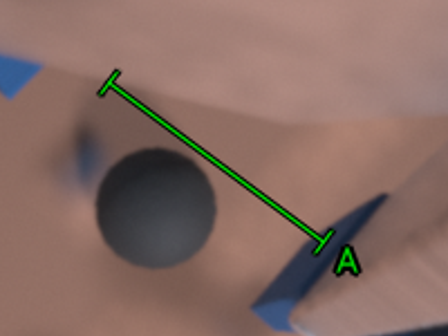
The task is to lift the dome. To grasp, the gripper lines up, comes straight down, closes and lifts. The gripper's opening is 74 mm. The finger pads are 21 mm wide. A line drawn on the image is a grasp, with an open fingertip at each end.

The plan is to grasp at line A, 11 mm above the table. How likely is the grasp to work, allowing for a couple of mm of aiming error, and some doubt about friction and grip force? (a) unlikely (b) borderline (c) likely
a
